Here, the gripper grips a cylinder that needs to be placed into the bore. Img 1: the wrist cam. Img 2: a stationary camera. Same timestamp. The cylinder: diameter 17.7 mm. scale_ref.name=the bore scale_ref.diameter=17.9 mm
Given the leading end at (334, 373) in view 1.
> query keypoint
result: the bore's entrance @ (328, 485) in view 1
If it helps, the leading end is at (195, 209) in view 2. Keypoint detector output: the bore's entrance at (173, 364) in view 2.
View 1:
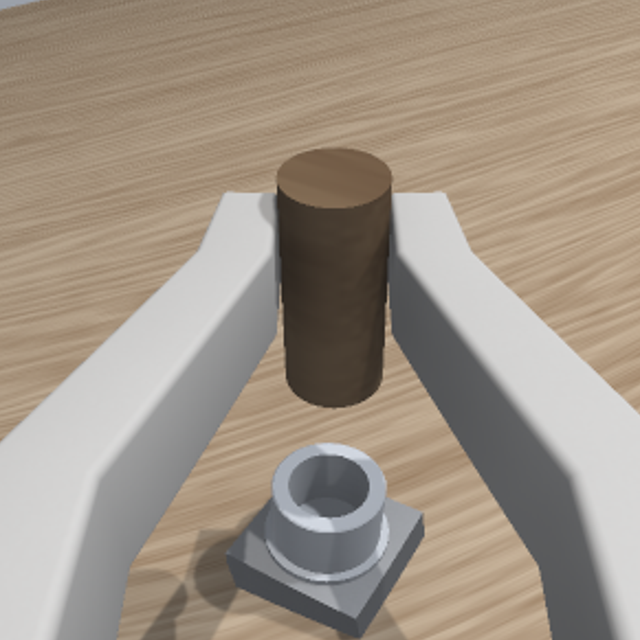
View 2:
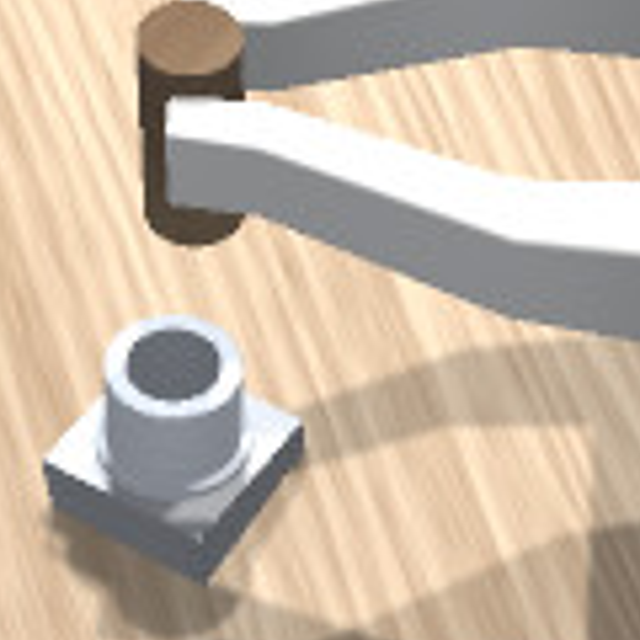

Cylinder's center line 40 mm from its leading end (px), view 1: (334, 190)
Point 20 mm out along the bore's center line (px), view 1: (331, 430)
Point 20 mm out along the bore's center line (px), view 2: (172, 291)
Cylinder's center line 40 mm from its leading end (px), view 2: (189, 48)
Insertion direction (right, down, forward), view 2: [-0.11, 0.65, 0.75]
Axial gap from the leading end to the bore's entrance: 42 mm
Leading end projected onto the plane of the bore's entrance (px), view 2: (195, 366)
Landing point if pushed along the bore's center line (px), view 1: (328, 499)

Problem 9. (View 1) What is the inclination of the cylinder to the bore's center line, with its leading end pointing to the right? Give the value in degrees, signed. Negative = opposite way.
2

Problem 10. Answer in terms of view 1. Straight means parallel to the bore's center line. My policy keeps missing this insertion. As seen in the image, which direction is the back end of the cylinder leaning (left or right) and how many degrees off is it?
Left, 2 degrees

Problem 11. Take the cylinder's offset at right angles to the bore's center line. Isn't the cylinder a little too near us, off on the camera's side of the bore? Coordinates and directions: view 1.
Yes

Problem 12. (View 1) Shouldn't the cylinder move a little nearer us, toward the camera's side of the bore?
No
